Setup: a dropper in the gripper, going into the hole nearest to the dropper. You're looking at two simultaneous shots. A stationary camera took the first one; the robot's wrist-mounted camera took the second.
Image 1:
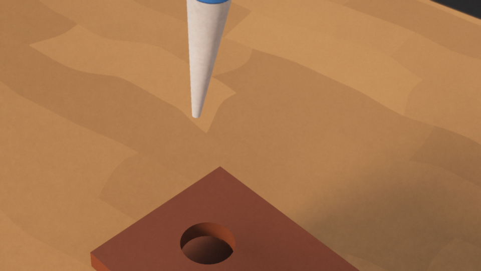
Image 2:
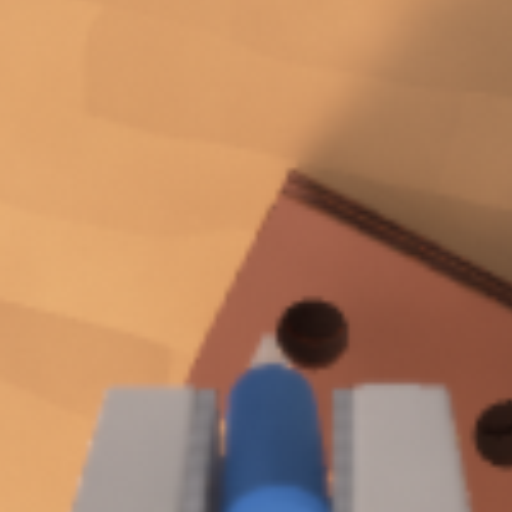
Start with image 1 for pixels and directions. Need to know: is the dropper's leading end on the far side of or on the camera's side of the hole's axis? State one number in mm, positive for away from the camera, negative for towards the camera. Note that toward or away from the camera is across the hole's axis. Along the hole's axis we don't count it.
8
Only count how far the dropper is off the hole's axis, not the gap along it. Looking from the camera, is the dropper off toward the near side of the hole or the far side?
Far side
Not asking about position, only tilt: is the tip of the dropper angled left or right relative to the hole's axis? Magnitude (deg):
Left, 4°
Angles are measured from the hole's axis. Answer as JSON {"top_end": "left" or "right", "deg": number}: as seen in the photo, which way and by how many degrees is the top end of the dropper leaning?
{"top_end": "right", "deg": 4}
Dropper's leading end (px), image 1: (196, 115)
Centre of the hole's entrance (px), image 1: (207, 243)
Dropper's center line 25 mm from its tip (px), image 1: (207, 11)
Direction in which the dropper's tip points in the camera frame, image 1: [-0.11, 0.71, 0.69]
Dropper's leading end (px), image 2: (268, 340)
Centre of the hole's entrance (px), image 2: (312, 334)
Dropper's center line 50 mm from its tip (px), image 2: (274, 465)
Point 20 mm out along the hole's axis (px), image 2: (308, 368)
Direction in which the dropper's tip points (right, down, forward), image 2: [-0.08, -0.37, 0.93]
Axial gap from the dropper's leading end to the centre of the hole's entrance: 29 mm
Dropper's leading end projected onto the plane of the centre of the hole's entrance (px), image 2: (279, 295)
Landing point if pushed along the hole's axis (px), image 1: (194, 215)
